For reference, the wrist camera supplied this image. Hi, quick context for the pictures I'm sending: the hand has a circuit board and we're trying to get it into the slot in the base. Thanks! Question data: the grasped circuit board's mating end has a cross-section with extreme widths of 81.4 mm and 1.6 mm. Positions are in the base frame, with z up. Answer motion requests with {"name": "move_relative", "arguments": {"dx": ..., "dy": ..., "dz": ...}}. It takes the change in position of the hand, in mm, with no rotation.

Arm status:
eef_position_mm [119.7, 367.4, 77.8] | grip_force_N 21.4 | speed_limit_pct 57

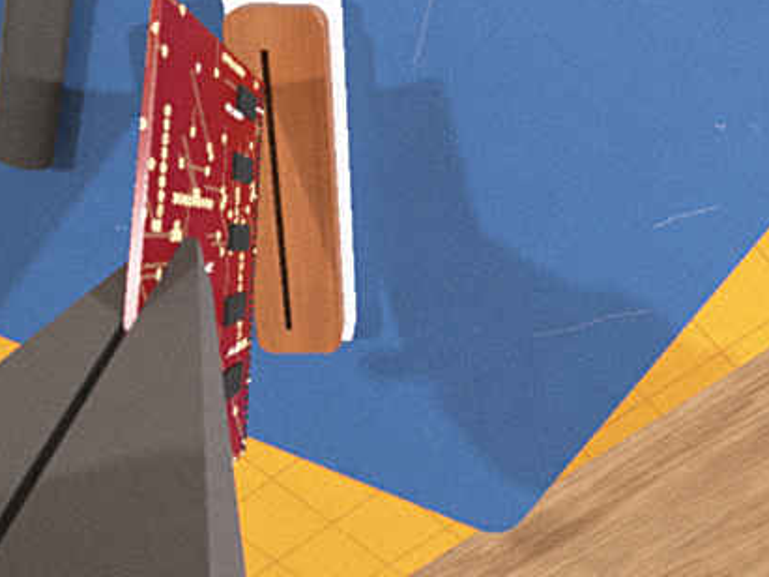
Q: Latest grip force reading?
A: 21.4 N
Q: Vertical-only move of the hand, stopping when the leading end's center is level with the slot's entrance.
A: {"name": "move_relative", "arguments": {"dx": 0.0, "dy": 0.0, "dz": -23.6}}
